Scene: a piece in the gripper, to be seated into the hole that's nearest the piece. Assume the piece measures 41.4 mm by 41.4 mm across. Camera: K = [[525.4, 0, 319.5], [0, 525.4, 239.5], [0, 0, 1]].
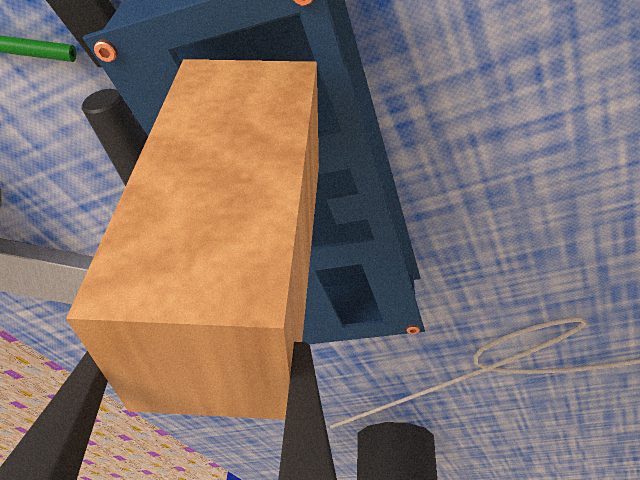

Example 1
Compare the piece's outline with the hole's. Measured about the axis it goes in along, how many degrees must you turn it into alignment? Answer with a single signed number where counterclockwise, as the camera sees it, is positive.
+17 degrees
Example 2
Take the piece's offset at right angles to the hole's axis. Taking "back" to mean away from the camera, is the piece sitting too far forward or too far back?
too far back
